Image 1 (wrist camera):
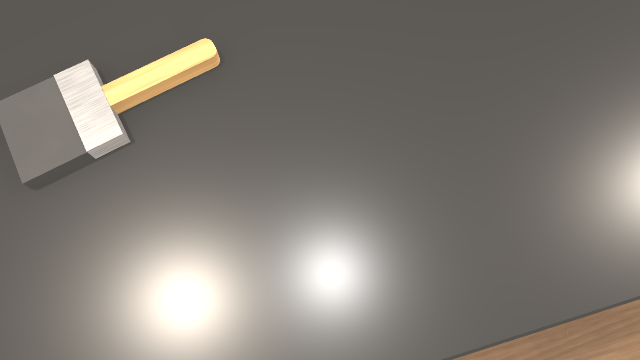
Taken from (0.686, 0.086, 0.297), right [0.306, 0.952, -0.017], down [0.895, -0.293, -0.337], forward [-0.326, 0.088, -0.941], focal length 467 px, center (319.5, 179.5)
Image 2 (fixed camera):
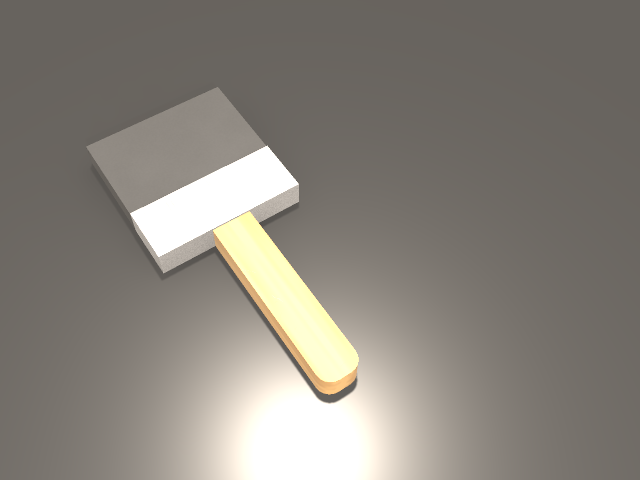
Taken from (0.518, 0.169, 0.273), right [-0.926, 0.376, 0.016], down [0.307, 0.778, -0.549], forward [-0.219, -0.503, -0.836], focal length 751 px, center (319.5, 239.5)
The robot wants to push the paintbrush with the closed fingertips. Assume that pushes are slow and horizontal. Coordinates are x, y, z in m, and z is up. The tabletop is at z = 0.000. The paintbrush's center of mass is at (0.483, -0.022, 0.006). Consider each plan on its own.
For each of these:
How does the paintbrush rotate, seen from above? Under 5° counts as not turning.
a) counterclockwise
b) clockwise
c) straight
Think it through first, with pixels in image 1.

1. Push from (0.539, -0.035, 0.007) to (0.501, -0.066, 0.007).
Center of mass: (93, 107)
Path: (86, 182) to (33, 146)
Looking along the push, its line passes 0.045 m left of the center of mass.
Pushing on the left turns it clockwise.
Answer: b

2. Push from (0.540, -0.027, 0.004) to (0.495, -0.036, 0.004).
Center of mass: (93, 107)
Path: (100, 182) to (77, 129)
Looking along the push, its line passes 0.016 m left of the center of mass.
Pushing on the left turns it clockwise.
Answer: b

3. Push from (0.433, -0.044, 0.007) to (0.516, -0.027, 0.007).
Center of mass: (93, 107)
Path: (53, 57) to (93, 149)
Looking along the push, its line passes 0.011 m right of the center of mass.
Pushing on the right turns it counterclockwise.
Answer: a

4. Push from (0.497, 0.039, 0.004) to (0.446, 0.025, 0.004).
Center of mass: (93, 107)
Path: (183, 100) to (149, 49)
Looking along the push, its line passes 0.055 m right of the center of mass.
Pushing on the right turns it counterclockwise.
Answer: a

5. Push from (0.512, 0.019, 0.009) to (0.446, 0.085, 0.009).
Center of mass: (93, 107)
Path: (157, 123) to (227, 23)
Looking along the push, its line passes 0.049 m right of the center of mass.
Pushing on the right turns it counterclockwise.
Answer: a

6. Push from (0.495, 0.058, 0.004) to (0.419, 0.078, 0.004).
Center of mass: (93, 107)
Path: (208, 91) to (211, 2)
Looking along the push, its line passes 0.081 m right of the center of mass.
Pushing on the right turns it counterclockwise.
Answer: a
